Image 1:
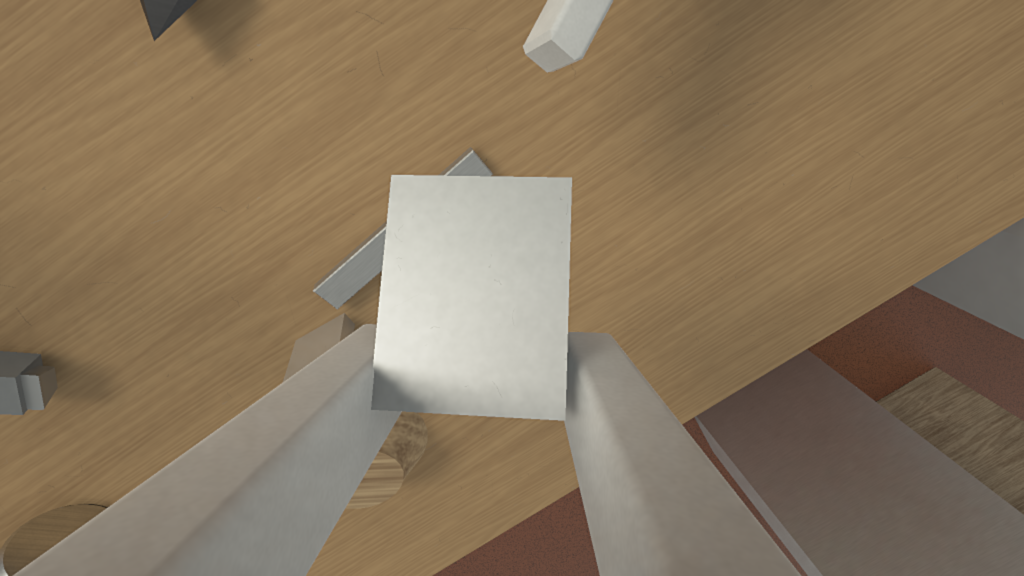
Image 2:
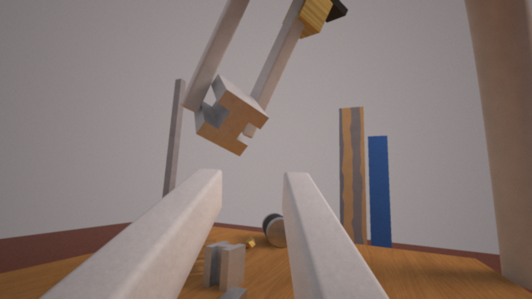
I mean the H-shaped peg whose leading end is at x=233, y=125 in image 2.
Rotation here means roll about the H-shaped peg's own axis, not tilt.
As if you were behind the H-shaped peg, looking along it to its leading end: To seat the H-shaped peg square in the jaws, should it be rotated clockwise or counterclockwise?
Clockwise
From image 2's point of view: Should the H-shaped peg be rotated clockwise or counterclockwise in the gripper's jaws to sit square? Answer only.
Counterclockwise
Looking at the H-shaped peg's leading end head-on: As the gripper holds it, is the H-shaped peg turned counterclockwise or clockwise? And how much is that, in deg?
Clockwise, 5°
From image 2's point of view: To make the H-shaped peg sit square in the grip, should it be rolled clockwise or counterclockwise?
Counterclockwise
